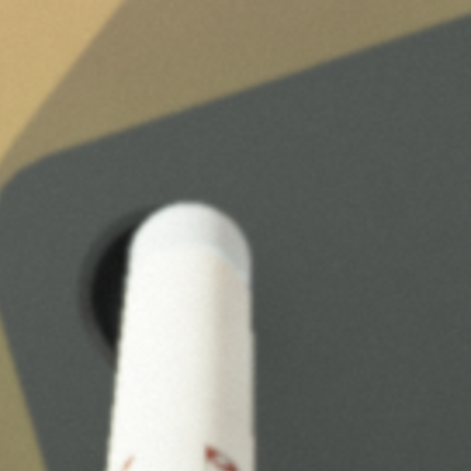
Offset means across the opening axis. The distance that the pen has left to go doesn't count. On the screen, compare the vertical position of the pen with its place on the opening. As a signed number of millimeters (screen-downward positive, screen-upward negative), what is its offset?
-1 mm

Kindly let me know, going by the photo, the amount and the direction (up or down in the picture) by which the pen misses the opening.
Up, 1 mm

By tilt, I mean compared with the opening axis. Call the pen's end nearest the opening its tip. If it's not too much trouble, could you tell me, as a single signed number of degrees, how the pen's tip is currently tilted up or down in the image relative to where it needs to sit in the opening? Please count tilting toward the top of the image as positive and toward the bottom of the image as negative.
+25.6°

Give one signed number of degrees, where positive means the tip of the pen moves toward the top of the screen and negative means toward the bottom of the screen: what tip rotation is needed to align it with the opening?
-25.6

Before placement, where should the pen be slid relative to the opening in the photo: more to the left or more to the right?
It should be slid more to the left.
